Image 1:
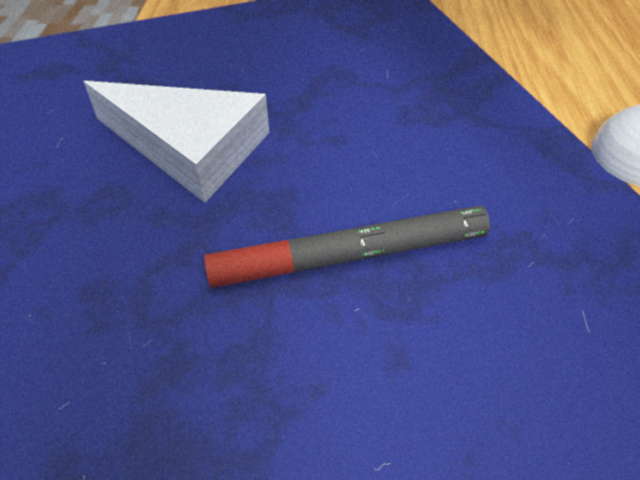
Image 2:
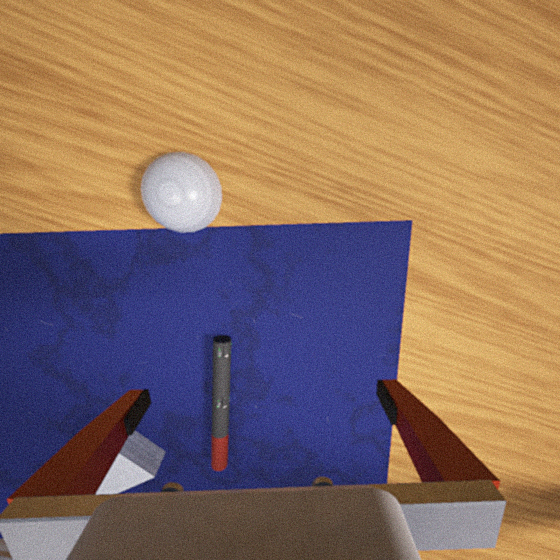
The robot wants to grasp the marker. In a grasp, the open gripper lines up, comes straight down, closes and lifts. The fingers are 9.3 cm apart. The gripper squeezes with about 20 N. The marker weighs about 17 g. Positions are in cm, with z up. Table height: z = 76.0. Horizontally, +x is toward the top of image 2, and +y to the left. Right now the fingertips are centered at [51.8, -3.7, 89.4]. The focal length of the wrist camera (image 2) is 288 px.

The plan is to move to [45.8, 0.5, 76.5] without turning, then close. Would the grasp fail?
No.

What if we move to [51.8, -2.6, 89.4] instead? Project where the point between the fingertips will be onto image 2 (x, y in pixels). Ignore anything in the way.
[235, 391]

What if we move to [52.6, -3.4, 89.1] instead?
[253, 370]
